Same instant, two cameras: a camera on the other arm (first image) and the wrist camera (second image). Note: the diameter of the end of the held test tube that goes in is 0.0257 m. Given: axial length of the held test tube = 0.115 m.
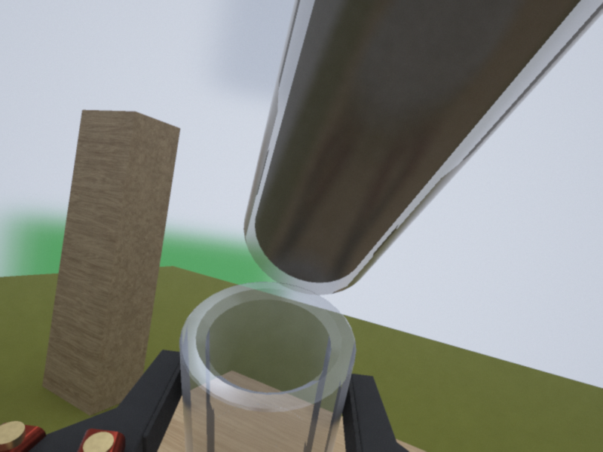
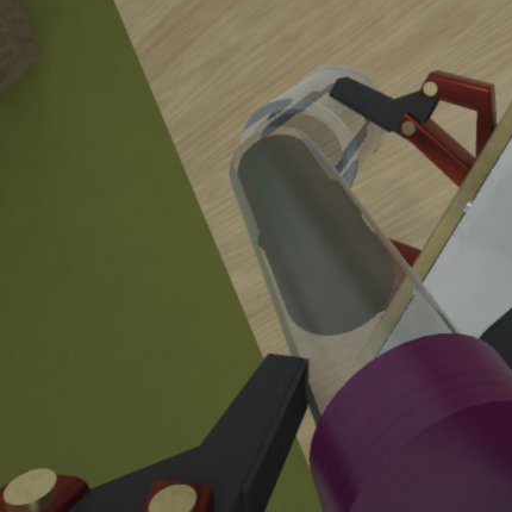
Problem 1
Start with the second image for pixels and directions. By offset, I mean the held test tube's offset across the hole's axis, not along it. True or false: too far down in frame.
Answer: False
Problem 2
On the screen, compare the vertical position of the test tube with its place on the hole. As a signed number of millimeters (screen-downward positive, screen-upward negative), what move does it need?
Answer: +5.1 mm
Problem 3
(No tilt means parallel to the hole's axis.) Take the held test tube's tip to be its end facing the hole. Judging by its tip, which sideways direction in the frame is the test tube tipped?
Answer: Left
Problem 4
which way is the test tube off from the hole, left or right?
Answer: right
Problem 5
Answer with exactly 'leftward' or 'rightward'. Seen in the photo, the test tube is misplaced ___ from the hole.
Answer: rightward
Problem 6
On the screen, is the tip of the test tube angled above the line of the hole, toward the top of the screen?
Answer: Yes
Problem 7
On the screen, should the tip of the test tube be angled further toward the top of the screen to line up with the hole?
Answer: No
